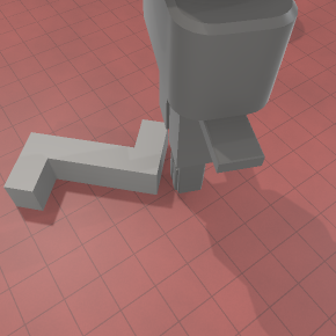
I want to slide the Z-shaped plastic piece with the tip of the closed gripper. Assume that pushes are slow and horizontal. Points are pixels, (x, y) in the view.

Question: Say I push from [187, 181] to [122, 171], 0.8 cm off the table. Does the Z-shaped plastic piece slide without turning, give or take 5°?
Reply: Yes.
